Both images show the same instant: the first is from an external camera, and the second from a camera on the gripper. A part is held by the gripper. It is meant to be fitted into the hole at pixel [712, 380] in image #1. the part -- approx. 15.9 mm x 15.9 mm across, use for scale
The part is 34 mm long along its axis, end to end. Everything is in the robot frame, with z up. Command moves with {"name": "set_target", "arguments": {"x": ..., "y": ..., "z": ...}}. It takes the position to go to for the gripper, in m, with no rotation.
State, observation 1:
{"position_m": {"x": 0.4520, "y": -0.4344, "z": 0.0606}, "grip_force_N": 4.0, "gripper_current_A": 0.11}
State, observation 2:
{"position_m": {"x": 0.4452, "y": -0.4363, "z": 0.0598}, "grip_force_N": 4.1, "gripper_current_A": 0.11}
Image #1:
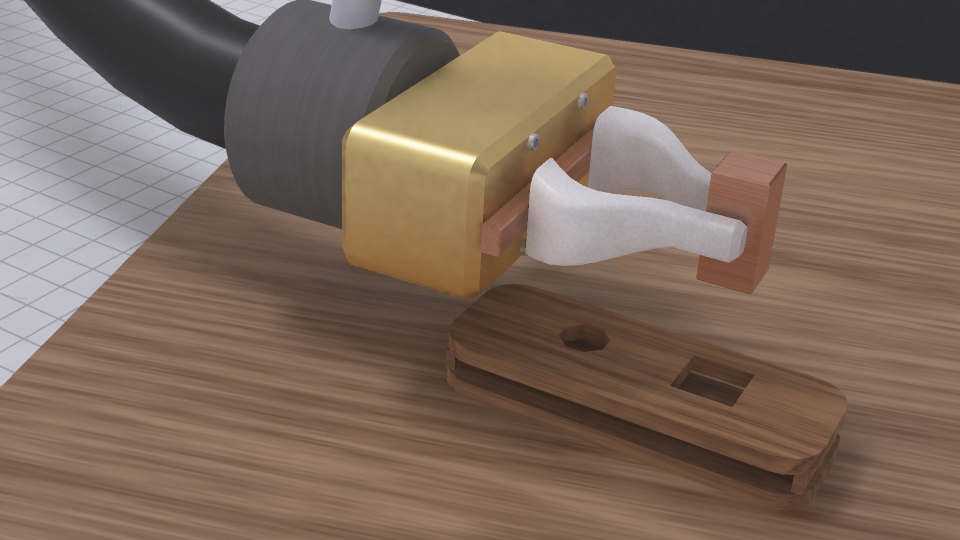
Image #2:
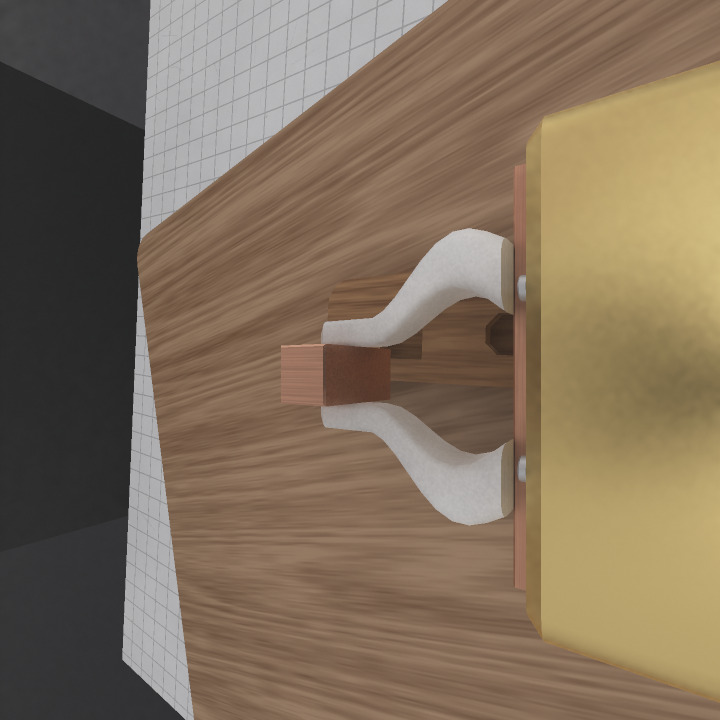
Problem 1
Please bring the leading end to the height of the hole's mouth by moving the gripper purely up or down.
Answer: {"name": "set_target", "arguments": {"x": 0.4452, "y": -0.4363, "z": 0.0340}}
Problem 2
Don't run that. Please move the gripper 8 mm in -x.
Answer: {"name": "set_target", "arguments": {"x": 0.4372, "y": -0.4363, "z": 0.0598}}
